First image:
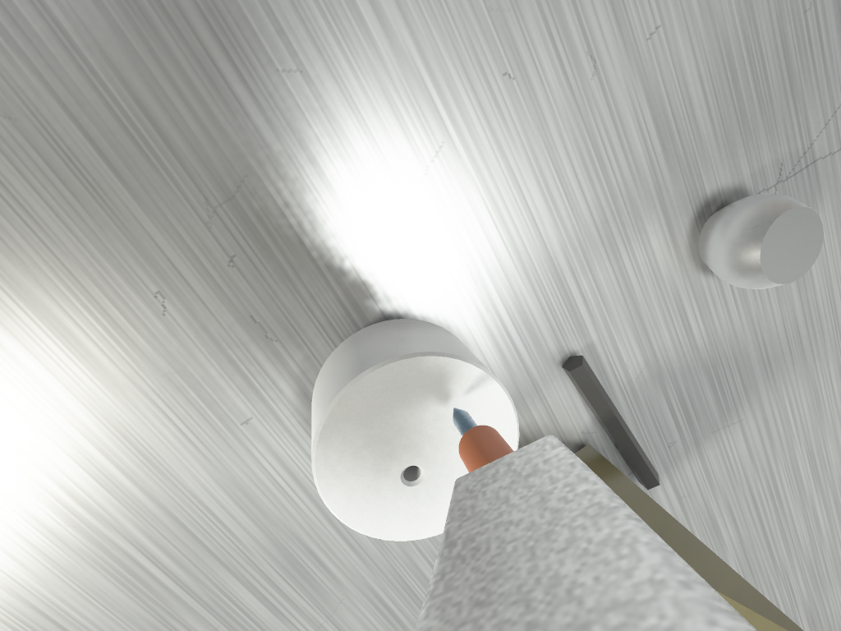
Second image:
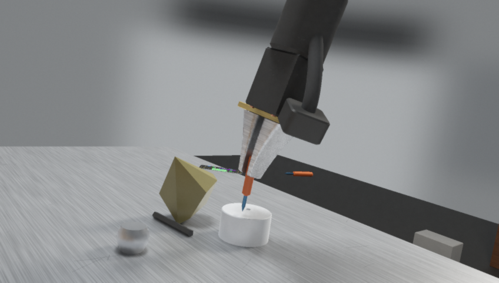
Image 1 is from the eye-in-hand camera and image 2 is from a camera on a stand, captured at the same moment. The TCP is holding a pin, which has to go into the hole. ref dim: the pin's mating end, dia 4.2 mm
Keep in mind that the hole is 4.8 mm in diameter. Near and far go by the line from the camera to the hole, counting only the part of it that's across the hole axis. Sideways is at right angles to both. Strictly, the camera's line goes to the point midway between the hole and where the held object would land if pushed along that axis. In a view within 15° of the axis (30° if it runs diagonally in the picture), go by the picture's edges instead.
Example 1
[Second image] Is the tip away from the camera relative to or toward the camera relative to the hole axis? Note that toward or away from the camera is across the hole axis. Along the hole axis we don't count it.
Toward
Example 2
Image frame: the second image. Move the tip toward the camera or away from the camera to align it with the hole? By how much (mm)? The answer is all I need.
Away, 21.5 mm
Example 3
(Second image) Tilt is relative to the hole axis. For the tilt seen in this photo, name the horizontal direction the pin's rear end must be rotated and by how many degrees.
Left, 4°
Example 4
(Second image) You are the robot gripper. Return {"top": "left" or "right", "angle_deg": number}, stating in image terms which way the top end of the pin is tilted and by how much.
{"top": "right", "angle_deg": 4}
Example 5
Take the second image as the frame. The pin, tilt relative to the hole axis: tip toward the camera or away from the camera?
Away
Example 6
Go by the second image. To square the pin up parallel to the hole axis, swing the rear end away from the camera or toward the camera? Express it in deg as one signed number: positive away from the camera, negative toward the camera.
+6
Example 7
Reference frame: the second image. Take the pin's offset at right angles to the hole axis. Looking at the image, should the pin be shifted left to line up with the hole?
No
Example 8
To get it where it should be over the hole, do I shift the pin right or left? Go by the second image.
right
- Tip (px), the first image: [454, 408]
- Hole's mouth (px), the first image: [412, 475]
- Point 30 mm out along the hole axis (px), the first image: [444, 567]
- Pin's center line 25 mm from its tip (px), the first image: [487, 456]
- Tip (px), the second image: [242, 211]
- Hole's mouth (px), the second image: [247, 209]
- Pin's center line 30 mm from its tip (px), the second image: [247, 185]
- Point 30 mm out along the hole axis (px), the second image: [251, 183]
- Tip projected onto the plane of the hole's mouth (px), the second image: [241, 214]
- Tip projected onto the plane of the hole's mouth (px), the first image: [450, 402]
